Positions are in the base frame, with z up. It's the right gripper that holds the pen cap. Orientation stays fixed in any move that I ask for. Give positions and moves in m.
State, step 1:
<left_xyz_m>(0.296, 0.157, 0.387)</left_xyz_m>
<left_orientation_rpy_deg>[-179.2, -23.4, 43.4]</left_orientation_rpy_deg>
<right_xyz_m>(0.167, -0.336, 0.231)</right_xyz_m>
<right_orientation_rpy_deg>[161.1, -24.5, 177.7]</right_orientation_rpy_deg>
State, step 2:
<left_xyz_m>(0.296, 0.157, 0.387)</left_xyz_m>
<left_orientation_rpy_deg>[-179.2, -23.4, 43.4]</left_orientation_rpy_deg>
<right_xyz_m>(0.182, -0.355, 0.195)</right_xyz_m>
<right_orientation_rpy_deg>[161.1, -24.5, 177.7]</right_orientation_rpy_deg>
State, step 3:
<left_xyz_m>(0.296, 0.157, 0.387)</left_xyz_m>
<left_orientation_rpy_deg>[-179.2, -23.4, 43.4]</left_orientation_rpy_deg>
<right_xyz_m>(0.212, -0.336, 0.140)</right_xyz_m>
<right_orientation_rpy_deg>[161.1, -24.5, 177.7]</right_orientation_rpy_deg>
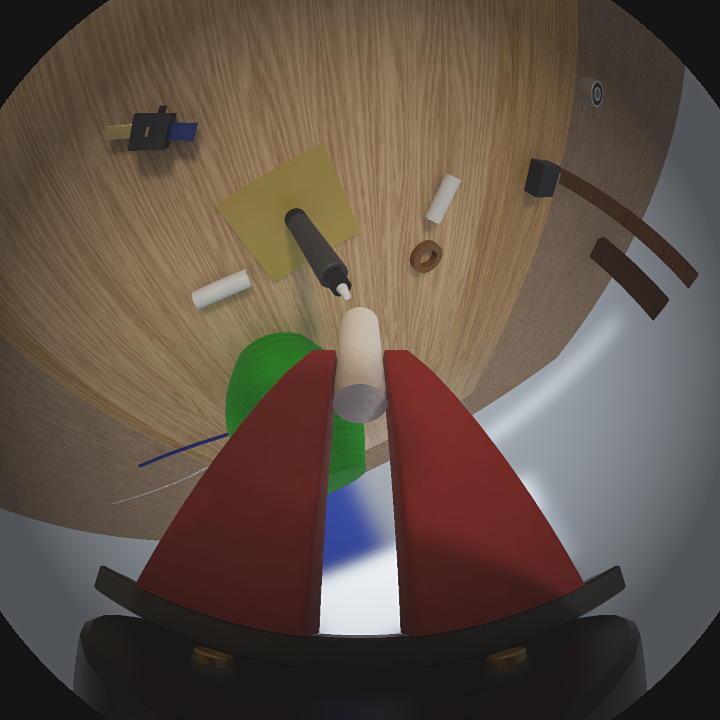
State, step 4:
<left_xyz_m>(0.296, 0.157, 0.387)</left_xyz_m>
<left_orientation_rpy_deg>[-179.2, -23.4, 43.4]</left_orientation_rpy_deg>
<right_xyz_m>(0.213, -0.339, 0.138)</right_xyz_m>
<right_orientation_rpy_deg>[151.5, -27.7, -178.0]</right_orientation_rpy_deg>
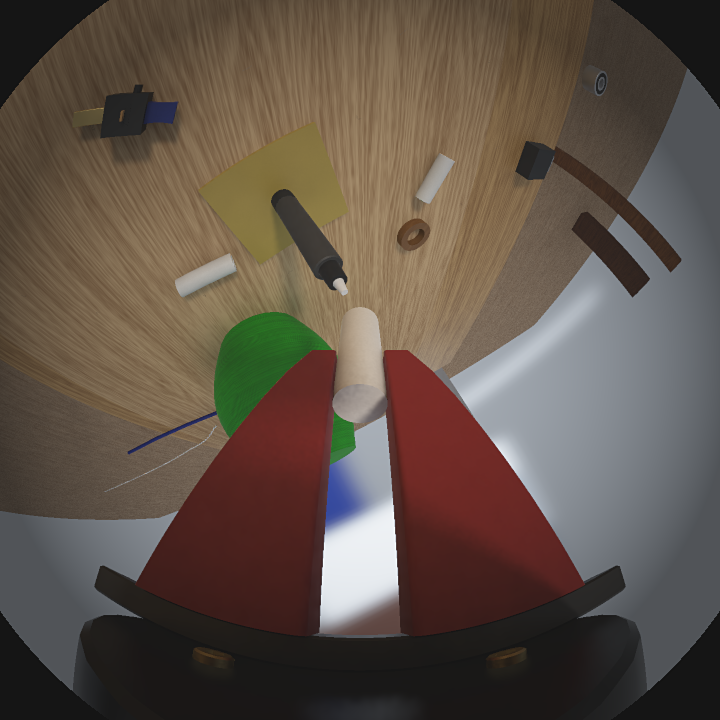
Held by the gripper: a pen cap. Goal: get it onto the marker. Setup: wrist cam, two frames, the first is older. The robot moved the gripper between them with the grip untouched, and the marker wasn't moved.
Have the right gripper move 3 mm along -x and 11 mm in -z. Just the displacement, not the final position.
(-0.003, 0.000, -0.011)
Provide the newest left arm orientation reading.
[-179.2, -23.4, 43.4]
